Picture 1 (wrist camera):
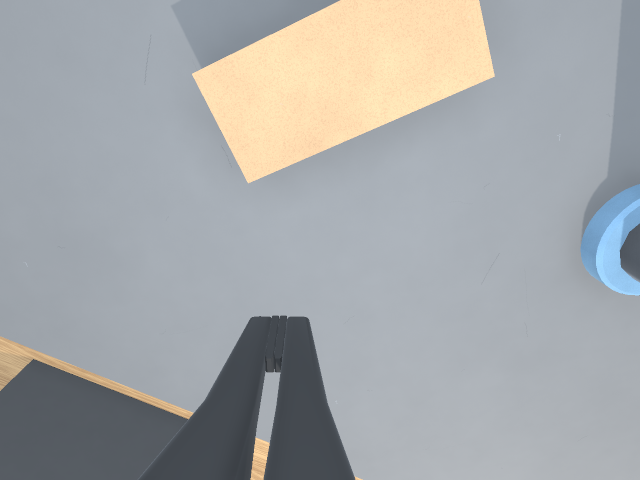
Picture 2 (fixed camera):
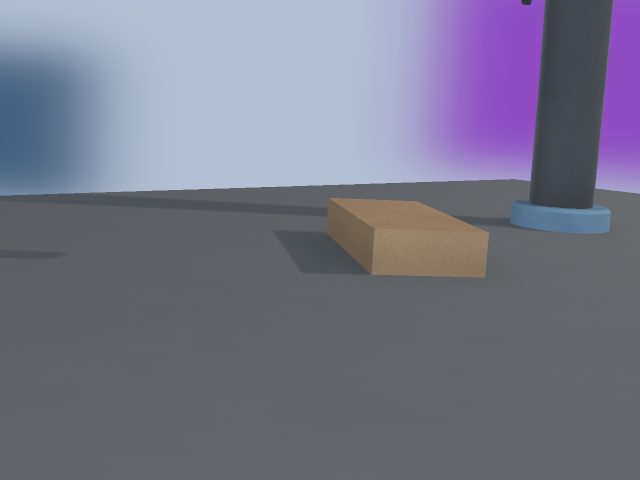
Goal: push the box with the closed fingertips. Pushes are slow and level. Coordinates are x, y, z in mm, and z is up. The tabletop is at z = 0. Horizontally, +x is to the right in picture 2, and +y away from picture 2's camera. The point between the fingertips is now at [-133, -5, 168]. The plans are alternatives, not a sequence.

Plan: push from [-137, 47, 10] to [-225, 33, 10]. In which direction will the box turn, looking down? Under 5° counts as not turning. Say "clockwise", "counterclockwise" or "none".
clockwise

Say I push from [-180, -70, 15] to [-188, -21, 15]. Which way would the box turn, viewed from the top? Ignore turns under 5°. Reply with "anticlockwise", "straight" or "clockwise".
straight

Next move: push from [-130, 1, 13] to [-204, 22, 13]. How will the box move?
It slides, and turns clockwise by about 30° (seen from above).
